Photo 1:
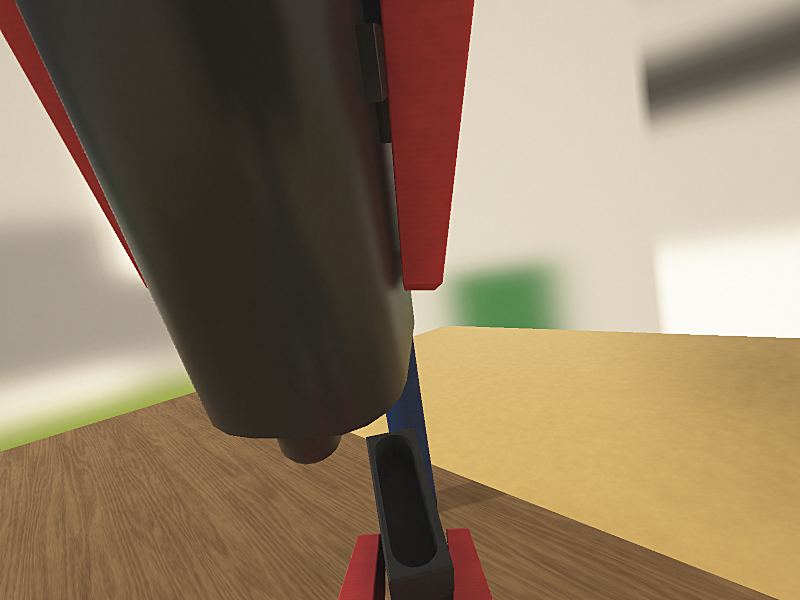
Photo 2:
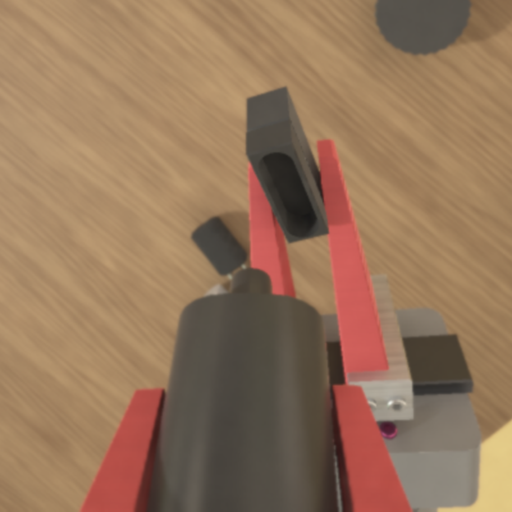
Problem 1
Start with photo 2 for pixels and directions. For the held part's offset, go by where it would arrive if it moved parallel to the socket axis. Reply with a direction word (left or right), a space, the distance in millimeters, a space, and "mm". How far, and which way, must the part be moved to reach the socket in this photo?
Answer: right 8.4 mm
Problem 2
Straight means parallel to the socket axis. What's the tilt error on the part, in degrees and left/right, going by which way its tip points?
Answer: 2.2° right
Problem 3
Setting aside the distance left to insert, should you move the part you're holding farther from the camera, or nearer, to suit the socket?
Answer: Nearer
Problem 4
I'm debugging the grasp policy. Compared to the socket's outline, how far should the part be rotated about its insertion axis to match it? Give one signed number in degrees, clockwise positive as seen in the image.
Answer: -16.9°
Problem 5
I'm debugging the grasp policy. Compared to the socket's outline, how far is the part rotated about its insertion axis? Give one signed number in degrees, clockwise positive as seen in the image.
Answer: 16.9°
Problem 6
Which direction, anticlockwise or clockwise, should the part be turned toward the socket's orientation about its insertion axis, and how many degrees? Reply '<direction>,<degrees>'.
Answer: anticlockwise,16.9
